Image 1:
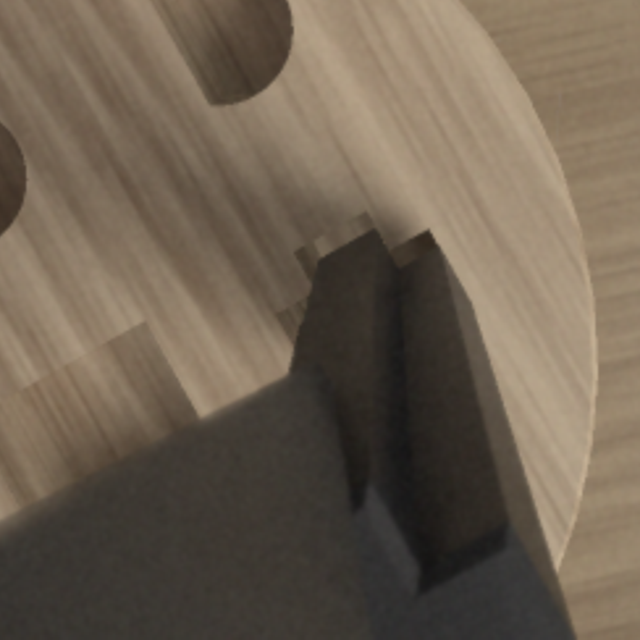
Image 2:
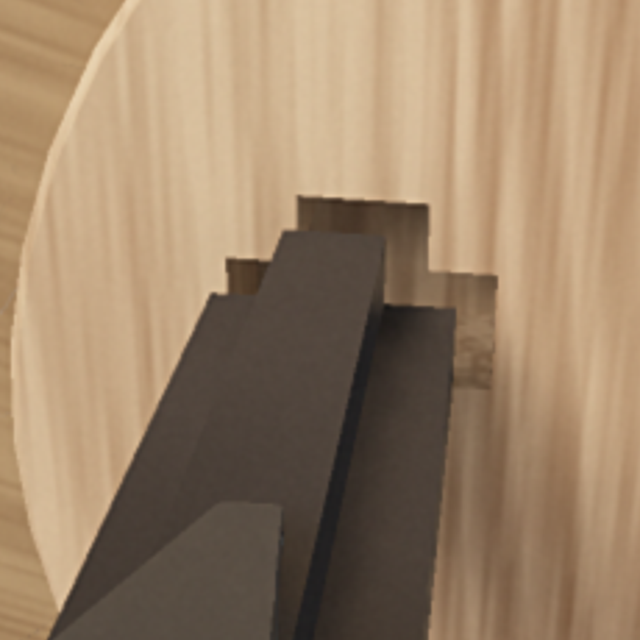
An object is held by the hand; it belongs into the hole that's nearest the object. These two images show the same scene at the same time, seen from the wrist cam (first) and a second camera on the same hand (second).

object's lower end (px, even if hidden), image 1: (385, 310)
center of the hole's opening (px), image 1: (372, 308)
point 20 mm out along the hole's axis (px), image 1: (371, 350)
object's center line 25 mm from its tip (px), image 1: (387, 368)
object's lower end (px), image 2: (334, 340)
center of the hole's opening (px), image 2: (361, 325)
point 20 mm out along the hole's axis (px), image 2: (342, 406)
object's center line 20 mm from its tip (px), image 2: (312, 425)
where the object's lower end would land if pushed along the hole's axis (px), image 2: (339, 322)
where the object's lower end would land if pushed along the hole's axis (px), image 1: (385, 301)
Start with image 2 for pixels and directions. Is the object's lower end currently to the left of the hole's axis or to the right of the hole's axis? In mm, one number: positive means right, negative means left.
-2.5
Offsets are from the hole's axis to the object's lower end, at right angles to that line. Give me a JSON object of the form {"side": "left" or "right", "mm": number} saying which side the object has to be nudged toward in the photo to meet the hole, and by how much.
{"side": "right", "mm": 2.5}
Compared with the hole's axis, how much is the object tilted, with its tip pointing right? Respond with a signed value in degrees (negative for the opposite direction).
0
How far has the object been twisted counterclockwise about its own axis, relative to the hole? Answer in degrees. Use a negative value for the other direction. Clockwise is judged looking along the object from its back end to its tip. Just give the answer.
0
